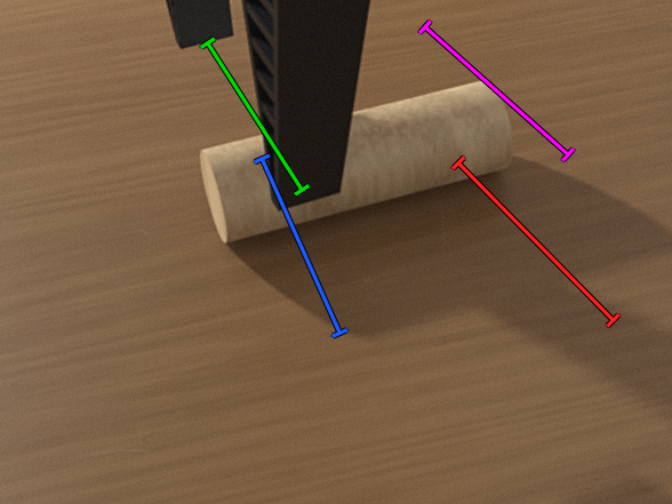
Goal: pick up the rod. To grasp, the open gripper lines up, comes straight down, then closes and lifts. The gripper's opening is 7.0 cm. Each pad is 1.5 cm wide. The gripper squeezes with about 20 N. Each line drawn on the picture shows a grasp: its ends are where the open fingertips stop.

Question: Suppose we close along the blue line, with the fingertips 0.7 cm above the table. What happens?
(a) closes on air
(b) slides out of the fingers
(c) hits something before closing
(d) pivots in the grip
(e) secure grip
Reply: e
